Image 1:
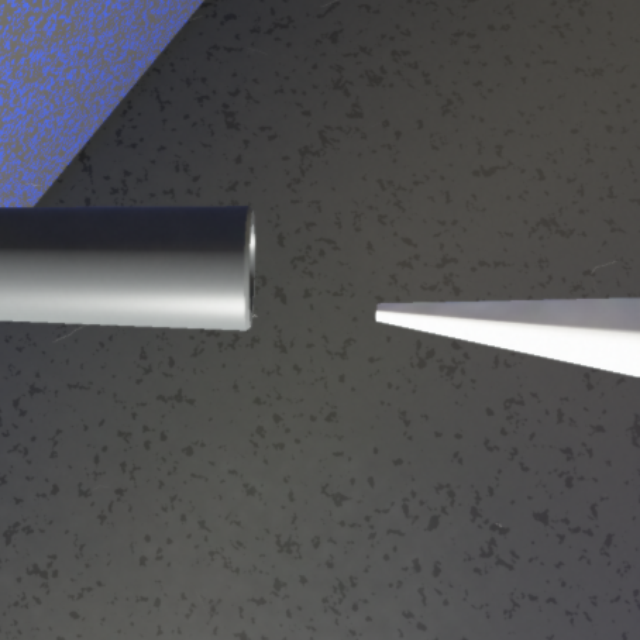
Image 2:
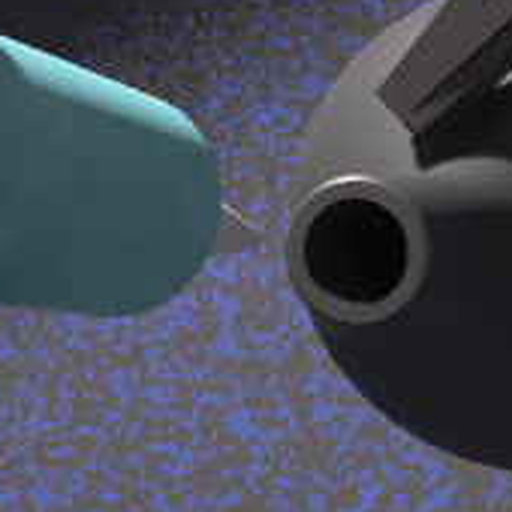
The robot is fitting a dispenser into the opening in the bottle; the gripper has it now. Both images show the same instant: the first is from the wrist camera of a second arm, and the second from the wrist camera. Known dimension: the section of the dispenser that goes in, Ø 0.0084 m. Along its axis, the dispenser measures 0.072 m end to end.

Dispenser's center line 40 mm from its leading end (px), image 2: (38, 184)
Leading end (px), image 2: (251, 239)
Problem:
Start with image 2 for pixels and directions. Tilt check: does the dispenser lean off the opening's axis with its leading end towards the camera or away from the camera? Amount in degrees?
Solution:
Away, 3.8°
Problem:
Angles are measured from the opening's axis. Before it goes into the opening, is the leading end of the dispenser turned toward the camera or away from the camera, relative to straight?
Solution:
away
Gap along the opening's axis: 11.7 mm
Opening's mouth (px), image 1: (252, 268)
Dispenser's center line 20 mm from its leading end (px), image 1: (622, 335)
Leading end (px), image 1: (376, 311)
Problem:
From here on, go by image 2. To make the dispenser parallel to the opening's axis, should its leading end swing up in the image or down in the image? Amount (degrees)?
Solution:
Up, 6.8°
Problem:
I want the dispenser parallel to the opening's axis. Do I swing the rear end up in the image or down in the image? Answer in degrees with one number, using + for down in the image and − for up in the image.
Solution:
6.8
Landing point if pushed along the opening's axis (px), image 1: (252, 307)
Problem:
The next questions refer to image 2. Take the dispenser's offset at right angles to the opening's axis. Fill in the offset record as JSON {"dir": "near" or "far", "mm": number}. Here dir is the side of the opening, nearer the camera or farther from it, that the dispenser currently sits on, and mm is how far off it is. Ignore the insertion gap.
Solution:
{"dir": "far", "mm": 4.2}
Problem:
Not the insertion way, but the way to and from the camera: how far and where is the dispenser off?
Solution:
4.2 mm too far from the camera
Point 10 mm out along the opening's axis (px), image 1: (360, 270)
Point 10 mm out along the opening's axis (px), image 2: (314, 258)
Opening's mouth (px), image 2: (355, 252)
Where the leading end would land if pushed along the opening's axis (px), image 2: (303, 233)
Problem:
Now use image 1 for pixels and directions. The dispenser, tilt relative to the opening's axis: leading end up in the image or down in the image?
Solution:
Up
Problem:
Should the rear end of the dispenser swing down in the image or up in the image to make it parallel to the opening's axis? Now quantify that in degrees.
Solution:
Up, 3.8°
